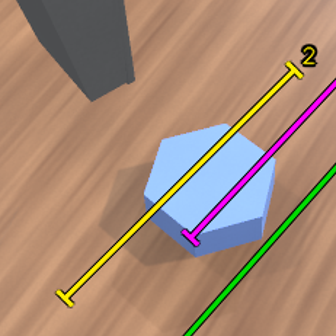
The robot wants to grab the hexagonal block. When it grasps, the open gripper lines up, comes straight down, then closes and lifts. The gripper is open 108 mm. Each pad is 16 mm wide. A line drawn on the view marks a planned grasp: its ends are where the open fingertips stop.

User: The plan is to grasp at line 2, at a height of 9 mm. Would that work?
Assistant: Yes.
